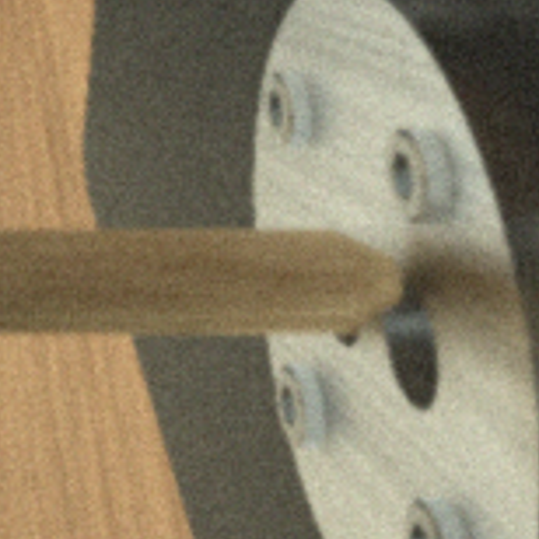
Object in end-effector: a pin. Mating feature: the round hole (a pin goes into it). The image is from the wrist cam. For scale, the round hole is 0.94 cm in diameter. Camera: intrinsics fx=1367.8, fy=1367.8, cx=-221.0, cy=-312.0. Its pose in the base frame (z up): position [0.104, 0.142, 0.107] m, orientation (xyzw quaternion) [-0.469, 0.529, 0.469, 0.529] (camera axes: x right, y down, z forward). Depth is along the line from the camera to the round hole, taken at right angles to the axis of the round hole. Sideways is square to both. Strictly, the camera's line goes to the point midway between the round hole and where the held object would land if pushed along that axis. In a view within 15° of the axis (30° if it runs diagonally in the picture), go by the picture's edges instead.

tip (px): (391, 278)
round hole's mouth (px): (409, 342)
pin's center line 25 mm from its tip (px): (68, 279)
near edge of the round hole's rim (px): (436, 344)
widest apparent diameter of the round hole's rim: 137 px
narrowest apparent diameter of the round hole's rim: 50 px
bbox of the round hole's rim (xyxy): [382, 277, 438, 411]
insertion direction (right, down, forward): [1.00, 0.00, 0.00]
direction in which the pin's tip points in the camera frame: [1.00, 0.00, 0.00]
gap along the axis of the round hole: 0.13 cm
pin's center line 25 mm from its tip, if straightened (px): (68, 278)
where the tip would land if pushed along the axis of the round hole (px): (408, 278)

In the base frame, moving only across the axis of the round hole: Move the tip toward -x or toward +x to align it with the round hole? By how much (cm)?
-x, 0.49 cm

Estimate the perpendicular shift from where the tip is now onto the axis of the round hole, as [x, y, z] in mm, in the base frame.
[-4.9, 0.4, 0.0]

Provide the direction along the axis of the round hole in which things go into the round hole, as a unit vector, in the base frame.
[0.00, 0.00, -1.00]
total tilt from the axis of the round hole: 0°
